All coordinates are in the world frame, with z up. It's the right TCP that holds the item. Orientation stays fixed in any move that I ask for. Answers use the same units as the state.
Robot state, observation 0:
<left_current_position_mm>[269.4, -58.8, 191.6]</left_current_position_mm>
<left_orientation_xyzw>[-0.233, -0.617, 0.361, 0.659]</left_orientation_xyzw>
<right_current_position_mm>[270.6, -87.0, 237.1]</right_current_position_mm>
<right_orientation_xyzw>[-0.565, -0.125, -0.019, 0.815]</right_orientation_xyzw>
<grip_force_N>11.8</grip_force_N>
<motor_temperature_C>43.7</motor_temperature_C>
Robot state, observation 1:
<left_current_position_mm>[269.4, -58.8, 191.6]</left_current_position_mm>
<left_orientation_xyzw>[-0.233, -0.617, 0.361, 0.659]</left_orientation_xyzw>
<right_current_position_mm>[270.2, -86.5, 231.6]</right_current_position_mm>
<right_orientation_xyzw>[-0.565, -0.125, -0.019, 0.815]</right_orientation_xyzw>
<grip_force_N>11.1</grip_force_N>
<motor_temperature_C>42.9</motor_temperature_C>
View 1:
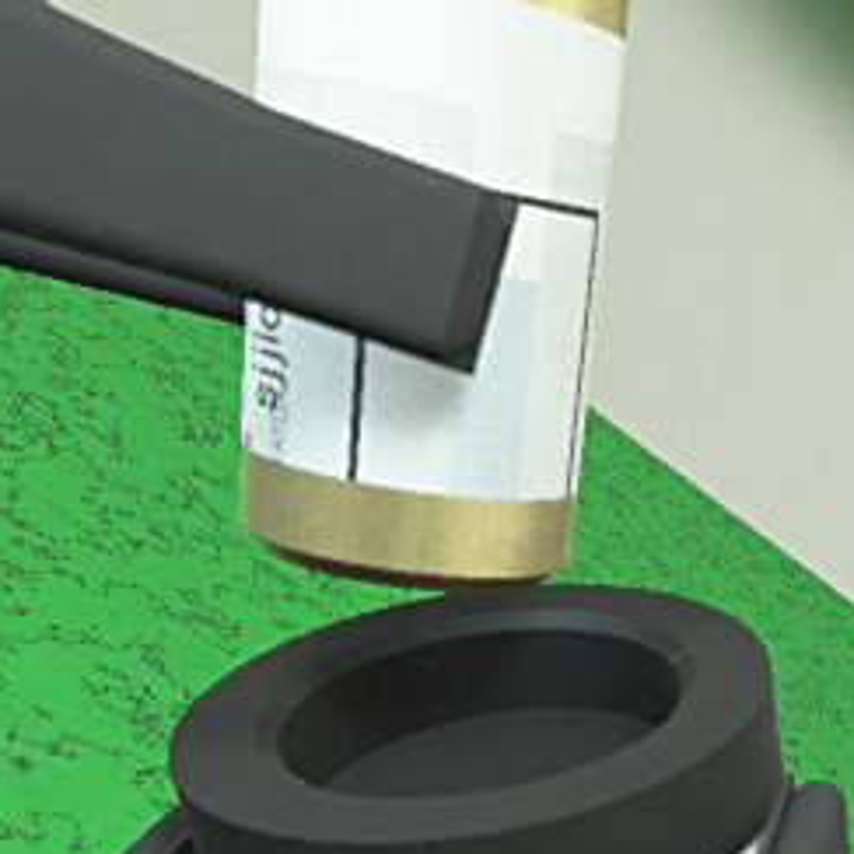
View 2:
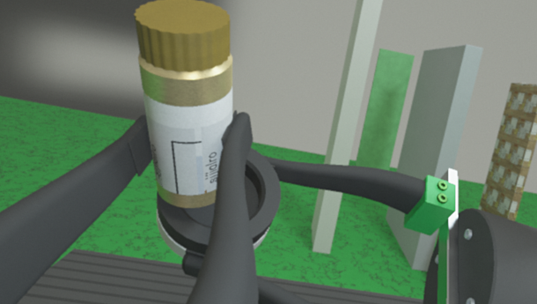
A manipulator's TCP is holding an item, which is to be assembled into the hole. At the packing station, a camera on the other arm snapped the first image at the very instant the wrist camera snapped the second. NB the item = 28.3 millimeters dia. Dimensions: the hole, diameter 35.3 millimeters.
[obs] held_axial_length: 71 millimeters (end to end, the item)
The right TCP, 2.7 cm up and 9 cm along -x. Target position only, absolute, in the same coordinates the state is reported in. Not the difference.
[180.2, -86.5, 258.6]
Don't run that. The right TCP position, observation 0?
[270.6, -87.0, 237.1]
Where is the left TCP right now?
[269.4, -58.8, 191.6]
